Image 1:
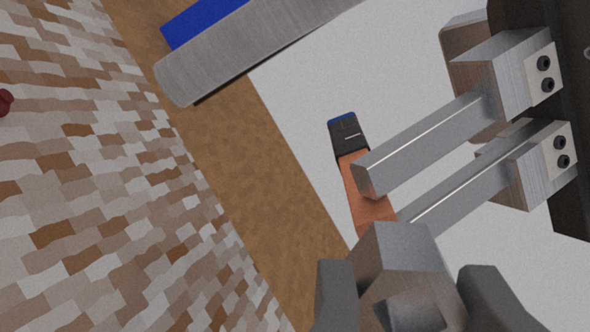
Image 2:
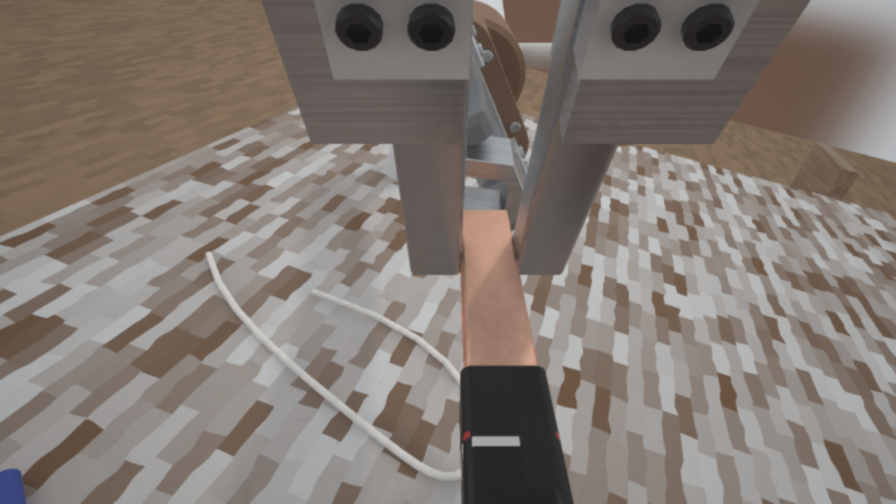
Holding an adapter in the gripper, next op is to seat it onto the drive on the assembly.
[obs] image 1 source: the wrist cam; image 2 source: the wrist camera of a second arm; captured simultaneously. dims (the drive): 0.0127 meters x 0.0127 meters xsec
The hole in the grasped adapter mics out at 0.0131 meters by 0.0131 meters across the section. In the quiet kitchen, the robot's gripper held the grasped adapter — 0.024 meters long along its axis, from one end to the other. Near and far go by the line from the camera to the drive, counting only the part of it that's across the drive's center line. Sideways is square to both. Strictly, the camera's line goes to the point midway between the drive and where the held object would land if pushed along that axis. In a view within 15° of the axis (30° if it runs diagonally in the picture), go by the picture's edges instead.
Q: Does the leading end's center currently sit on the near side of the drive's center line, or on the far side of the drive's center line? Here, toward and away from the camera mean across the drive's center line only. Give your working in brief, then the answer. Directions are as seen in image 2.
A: Image 2: leading end at (484,199), drive at (482,230)
Image 1: leading end at (395,260), drive at (381,237)
Let g be the gap along the axis, d the offset away from image 2's camera, and s the offset to the right in image 2
s ≈ 1.3 mm
In image 2 it looks 9.0 mm out along the axis: 0.51 g - 0.86 d + 0.01 s = 9.0
In image 1 it looks 1.6 mm across the axis (right is positive): -0.99 d + 0.11 s = 1.6
Solving: g = 15.1 mm, d = -1.5 mm
=> Near side
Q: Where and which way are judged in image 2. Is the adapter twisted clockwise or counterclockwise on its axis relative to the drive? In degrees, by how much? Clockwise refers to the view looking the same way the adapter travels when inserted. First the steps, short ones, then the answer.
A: Across its leading end, its midline runs from (441,193) to (526,205)
Matched to the drive, that would run from (440,198) to (527,200)
So it's rolled about 7° counterclockwise
=> Counterclockwise, 7 deg
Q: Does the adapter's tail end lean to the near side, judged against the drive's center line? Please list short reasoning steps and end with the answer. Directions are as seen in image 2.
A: Leading end at (484,199)
20 mm back along its center line: (483,174)
If it were straight, that would be at (480,171)
The difference has a component of 3.1 px to the far side
At about 2.81 px/mm, that's 3.1 / 2.81 = 1.1 mm
Its tail end leans asin(1.1 / 20) = 3° that way, so its leading end points to the near side
=> No
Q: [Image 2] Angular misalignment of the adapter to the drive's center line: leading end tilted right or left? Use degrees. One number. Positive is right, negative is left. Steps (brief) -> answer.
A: Leading end at (484,199)
20 mm back along its center line: (483,174)
If it were straight, that would be at (480,171)
The difference has a component of 2.9 px right
At about 3.07 px/mm, that's 2.9 / 3.07 = 0.9 mm
Its tail end leans asin(0.9 / 20) = 3° that way, so its leading end points left
=> -3
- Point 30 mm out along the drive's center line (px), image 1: (402,300)
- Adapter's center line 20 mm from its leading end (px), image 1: (407,306)
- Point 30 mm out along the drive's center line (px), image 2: (477,182)
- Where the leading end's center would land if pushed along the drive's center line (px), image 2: (487,225)
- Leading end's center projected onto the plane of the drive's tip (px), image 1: (385,232)
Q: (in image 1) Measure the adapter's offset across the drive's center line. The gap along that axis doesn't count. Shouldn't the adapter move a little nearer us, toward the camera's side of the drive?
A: No
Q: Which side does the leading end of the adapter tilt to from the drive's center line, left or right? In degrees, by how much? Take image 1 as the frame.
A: Right, 3 deg
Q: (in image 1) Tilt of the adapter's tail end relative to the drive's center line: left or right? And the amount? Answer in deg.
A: Left, 3 deg
